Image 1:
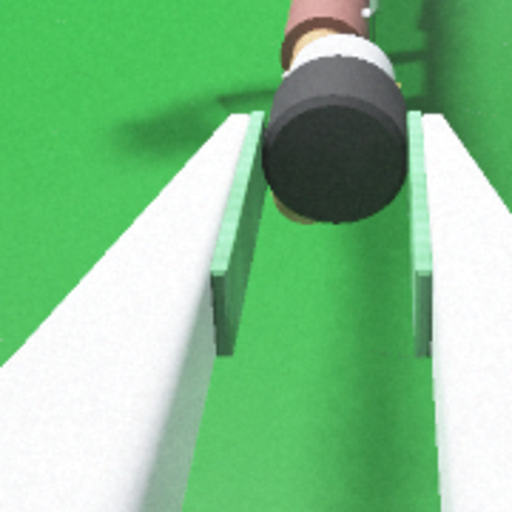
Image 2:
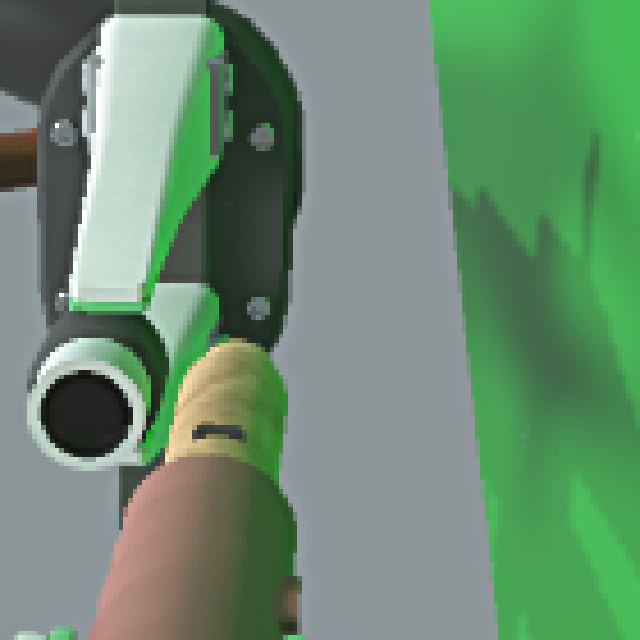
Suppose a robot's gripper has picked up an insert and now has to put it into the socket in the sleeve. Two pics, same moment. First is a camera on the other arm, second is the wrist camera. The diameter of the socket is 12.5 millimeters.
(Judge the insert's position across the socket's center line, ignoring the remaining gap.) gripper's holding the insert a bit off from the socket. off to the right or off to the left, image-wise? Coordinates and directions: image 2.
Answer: to the right

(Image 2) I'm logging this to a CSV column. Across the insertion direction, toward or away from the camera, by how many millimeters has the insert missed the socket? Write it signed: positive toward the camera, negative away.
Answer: 10.3

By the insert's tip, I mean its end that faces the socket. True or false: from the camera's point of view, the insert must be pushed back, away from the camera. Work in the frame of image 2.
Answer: True
